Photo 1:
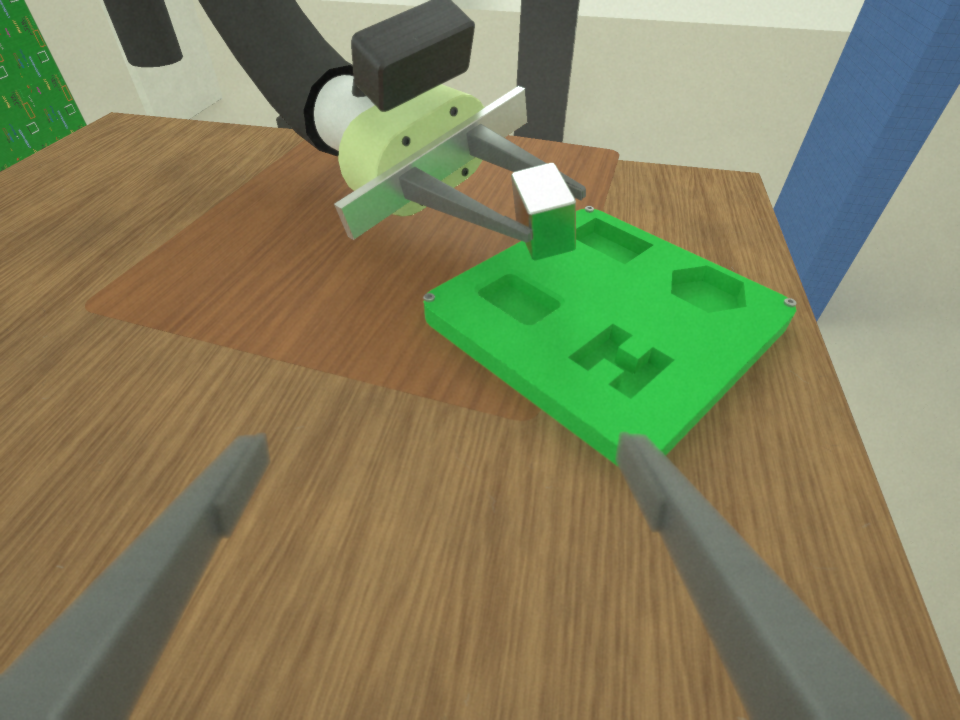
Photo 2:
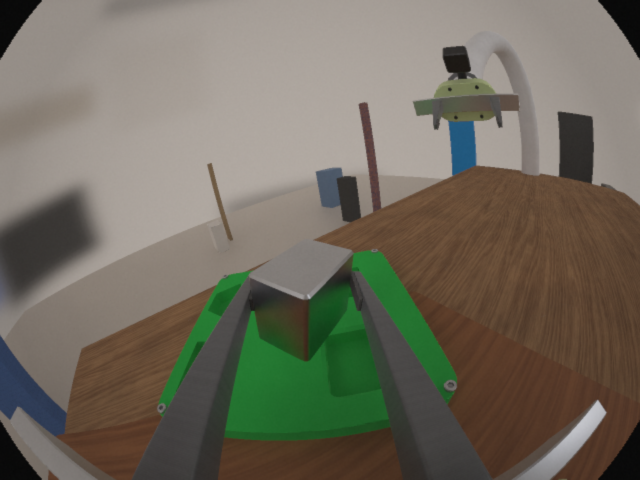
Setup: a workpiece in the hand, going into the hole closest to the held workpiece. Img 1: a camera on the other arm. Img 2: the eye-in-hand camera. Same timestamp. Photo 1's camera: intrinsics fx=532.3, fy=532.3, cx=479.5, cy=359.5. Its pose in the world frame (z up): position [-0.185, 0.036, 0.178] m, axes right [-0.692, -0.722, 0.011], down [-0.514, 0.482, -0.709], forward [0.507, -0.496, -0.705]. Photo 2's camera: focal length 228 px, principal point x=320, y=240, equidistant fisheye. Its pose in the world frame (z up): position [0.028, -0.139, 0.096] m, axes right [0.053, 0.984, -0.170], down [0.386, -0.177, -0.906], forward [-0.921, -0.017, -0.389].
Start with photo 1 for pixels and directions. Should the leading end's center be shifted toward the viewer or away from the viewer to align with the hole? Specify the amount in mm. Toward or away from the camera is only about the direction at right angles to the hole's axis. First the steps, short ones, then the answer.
Photo 1: leading end at x=545, y=235, hole at x=519, y=295
Photo 2: leading end at x=306, y=323, hole at x=354, y=357
Let g be the gap along the axis, d the offset away from photo 1's camera, and s the offset to the right in photo 1
s ≈ 10.4 mm
In photo 1 it looks 30.8 mm out along the axis: 0.79 g + 0.61 d - 0.01 s = 30.8
In photo 2 it looks 15.4 mm out along the axis: 0.6 g - 0.55 d + 0.59 s = 15.4
Solving: g = 28.3 mm, d = 14.0 mm
Answer: toward, 14.0 mm

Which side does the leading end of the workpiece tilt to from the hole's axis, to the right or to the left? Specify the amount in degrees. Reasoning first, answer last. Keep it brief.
Leading end at x=545, y=235
20 mm back along its center line: x=543, y=202
If it were straight, that would be at x=549, y=199
The difference has a component of 5.7 px to the left
At about 2.1 px/mm, that's 5.7 / 2.1 = 2.7 mm
Its upper end leans asin(2.7 / 20) = 8° that way, so its leading end points to the right
Answer: right, 8 degrees

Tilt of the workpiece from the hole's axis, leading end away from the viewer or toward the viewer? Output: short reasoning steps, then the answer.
Leading end at x=545, y=235
20 mm back along its center line: x=543, y=202
If it were straight, that would be at x=549, y=199
The difference has a component of 3.0 px toward the viewer
At about 1.02 px/mm, that's 3.0 / 1.02 = 2.9 mm
Its upper end leans asin(2.9 / 20) = 8° that way, so its leading end points away from the viewer
Answer: away

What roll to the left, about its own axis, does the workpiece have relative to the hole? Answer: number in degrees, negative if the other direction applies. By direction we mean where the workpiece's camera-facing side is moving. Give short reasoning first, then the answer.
Across its leading end, its midline runs from x=525, y=240 to x=564, y=230
Matched to the hole, that would run from x=531, y=246 to x=558, y=224
So it's rolled about 32° to the left
Answer: +32

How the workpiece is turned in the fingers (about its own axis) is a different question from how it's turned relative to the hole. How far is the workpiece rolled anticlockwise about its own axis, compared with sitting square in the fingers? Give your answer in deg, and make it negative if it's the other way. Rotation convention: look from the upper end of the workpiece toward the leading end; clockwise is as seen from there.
-32
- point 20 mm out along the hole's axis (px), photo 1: x=521, y=263
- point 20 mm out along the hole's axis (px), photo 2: x=350, y=329
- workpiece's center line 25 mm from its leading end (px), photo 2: x=305, y=270
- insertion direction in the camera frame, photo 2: [0.17, 0.91, 0.39]
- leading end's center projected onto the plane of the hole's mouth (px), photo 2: x=318, y=364
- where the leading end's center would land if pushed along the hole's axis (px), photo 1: x=539, y=281
